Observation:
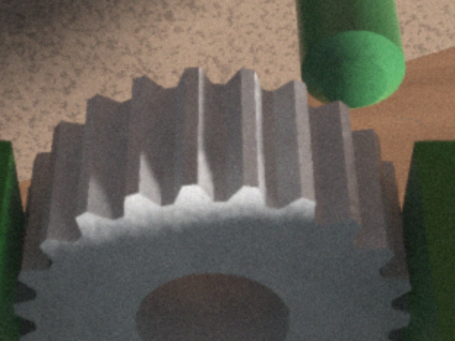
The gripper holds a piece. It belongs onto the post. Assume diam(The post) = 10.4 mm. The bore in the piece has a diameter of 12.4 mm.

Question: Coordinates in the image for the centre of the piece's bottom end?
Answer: (212, 204)

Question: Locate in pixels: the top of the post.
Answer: (354, 84)

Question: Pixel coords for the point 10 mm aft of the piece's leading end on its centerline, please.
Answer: (212, 295)

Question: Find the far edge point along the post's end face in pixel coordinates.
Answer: (354, 107)

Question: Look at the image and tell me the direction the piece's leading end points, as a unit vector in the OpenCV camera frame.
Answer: [0.01, -0.69, 0.73]

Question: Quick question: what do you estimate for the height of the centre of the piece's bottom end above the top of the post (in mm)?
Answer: 18.1

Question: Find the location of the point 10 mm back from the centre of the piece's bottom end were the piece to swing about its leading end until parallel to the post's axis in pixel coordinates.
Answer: (212, 295)

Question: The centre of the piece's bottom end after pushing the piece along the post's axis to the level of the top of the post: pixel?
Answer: (212, 67)

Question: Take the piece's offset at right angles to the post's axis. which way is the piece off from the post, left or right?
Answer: left

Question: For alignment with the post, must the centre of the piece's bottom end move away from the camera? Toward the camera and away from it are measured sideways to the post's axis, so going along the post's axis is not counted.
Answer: Yes
